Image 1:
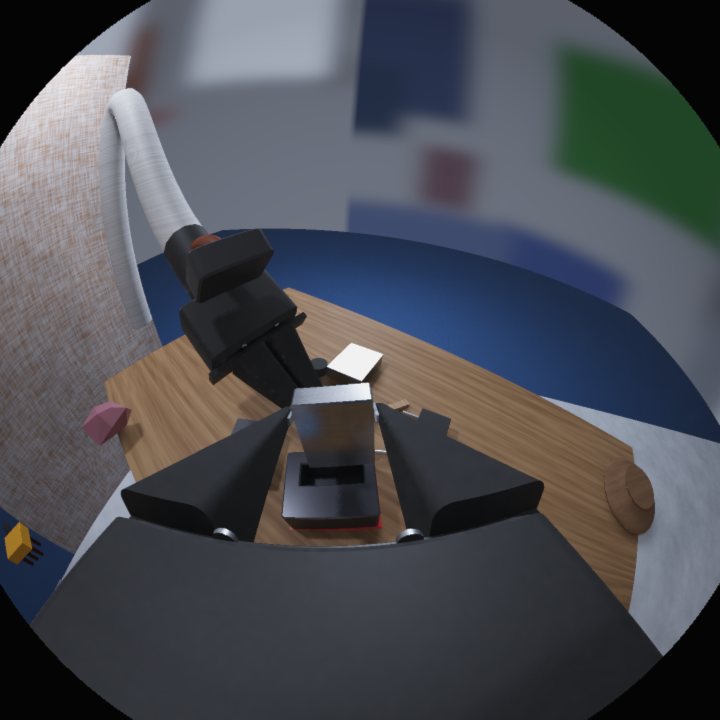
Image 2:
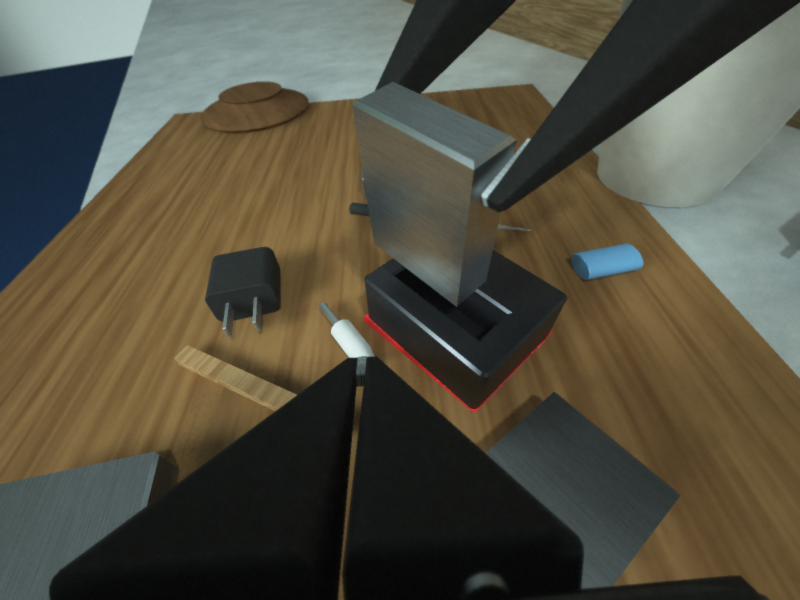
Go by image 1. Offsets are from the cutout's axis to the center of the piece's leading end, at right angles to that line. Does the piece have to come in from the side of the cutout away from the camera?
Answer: Yes

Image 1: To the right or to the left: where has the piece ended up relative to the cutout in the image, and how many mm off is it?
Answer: To the right, 8.7 mm

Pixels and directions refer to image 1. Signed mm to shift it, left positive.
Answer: 8.7 mm

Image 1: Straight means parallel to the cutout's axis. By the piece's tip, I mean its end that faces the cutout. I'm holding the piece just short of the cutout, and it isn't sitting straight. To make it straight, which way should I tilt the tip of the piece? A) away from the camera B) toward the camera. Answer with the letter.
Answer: A

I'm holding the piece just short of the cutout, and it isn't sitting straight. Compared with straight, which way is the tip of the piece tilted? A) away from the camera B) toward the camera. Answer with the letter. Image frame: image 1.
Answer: B
